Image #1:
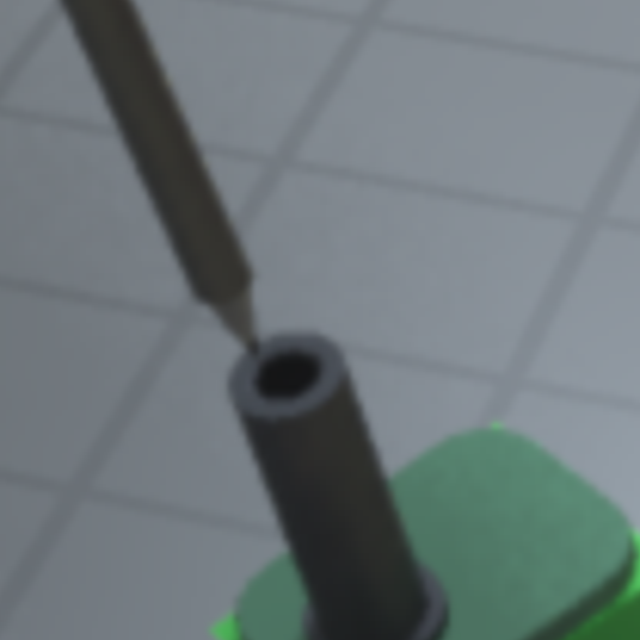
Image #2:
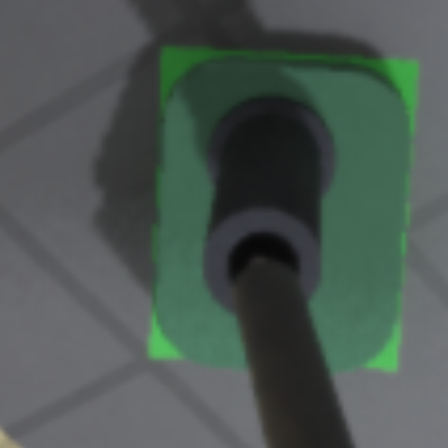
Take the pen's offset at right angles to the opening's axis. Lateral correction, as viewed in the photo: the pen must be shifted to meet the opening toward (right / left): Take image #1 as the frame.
Right

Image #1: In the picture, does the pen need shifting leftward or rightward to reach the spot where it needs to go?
It needs shifting rightward.

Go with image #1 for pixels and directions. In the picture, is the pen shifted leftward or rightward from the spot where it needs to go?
It's shifted leftward.

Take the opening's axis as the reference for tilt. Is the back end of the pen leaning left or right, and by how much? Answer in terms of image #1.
Left, 3°

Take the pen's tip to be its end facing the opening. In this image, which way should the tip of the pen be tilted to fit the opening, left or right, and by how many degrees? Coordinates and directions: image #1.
Left, 3 degrees

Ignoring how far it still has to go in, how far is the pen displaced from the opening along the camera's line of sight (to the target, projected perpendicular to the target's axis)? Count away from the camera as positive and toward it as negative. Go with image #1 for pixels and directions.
-1.7 mm

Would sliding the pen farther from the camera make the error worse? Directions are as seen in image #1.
No

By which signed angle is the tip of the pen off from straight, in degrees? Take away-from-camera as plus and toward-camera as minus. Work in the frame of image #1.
-7°

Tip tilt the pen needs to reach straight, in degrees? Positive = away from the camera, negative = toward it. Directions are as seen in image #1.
+7°

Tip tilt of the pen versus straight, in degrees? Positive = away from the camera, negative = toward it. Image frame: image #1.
-7°
